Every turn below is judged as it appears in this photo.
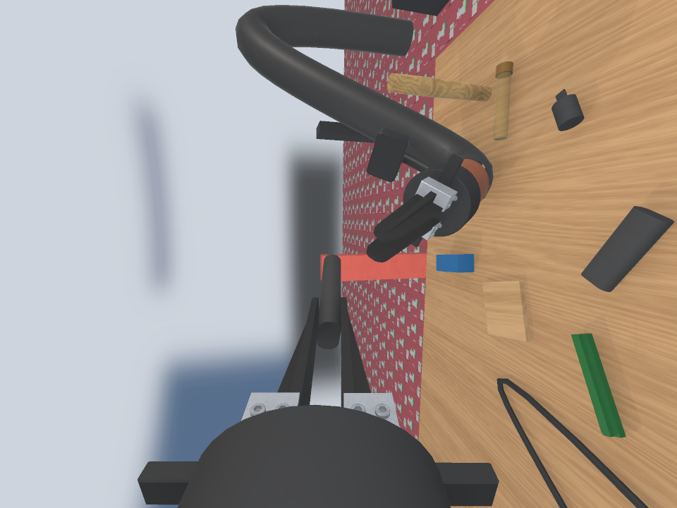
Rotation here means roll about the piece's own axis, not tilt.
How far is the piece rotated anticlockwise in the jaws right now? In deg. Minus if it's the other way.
-6.4
